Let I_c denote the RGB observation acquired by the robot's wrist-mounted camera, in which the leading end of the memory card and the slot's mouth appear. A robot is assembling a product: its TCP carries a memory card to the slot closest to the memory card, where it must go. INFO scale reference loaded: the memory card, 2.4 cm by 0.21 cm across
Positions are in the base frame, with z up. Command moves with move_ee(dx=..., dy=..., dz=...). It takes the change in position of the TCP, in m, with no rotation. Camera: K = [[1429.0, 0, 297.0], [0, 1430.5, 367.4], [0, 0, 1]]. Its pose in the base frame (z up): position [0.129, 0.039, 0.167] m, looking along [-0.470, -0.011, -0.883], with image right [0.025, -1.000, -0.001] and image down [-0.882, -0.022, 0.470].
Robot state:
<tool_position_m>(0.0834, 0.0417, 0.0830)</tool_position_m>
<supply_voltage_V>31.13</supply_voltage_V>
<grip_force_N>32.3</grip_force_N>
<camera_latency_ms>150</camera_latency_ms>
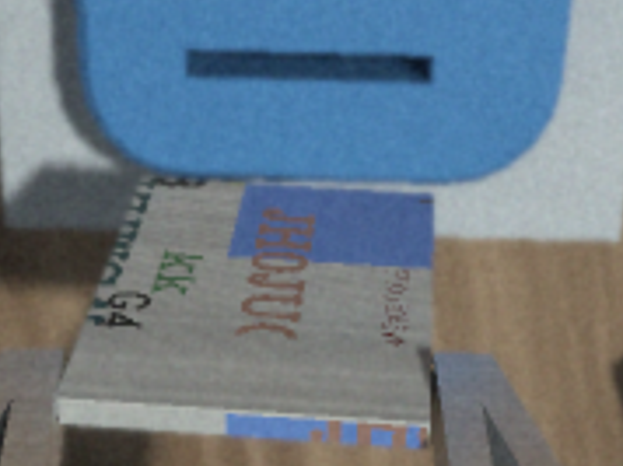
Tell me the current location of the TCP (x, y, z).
(0.0834, 0.0417, 0.0830)
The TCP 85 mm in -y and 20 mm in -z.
move_ee(dx=0.0000, dy=-0.0850, dz=-0.0200)
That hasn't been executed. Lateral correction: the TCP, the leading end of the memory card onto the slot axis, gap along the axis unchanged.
move_ee(dx=0.0023, dy=-0.0019, dz=0.0000)
